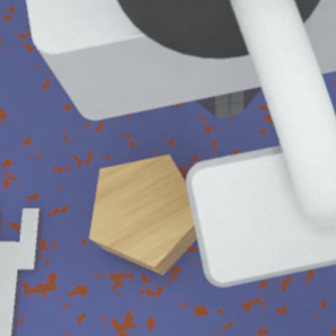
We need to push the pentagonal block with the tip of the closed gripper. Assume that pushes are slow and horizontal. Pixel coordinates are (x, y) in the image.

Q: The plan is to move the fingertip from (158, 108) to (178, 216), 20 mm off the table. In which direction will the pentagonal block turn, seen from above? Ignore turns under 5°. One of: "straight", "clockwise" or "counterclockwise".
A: clockwise
